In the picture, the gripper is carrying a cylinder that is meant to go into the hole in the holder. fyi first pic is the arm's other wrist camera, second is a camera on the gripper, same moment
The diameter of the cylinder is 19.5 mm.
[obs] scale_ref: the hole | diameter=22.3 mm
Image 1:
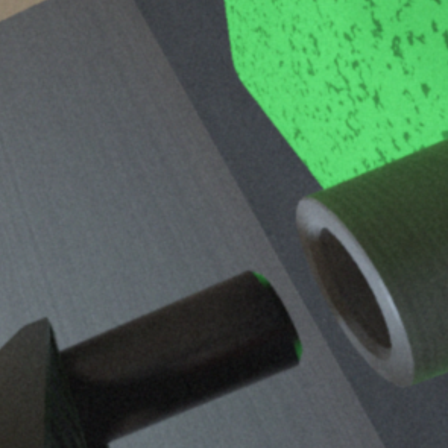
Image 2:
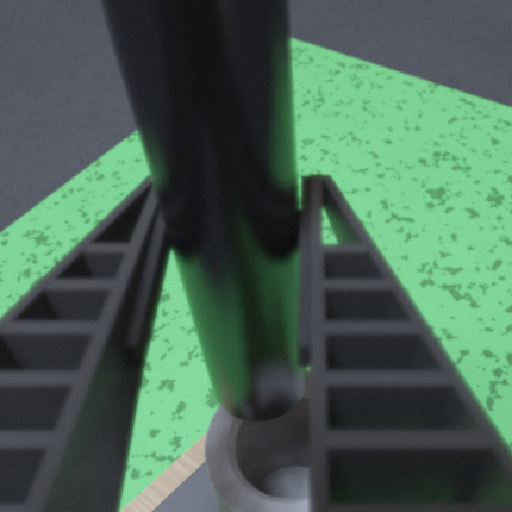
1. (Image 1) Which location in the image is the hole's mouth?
(345, 289)

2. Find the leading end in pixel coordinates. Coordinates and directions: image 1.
(279, 313)

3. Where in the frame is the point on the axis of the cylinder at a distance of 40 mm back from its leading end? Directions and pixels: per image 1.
(89, 393)

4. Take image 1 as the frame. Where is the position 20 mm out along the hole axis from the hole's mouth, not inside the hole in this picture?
(236, 332)

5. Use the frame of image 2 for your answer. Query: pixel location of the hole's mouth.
(288, 440)

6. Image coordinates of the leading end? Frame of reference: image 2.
(260, 380)

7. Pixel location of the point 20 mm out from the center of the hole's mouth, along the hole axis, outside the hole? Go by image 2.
(283, 391)

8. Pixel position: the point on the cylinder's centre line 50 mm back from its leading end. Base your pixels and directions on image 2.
(232, 209)

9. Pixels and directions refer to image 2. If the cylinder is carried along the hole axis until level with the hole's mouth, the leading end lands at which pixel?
(264, 404)

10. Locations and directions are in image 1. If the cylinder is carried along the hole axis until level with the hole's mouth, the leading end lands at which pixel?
(331, 293)

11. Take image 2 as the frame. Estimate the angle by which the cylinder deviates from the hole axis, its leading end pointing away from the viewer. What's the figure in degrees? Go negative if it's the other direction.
1.4

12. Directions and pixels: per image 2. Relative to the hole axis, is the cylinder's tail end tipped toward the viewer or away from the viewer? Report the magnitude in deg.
Toward, 1.4°

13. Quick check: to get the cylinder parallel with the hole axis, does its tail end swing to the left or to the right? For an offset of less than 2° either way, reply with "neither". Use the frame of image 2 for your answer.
neither

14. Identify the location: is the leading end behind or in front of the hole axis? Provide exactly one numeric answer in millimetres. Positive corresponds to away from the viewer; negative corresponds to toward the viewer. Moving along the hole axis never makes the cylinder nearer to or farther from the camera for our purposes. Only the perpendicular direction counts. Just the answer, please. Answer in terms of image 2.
9

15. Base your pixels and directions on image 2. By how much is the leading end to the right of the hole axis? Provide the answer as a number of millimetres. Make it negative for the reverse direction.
-4
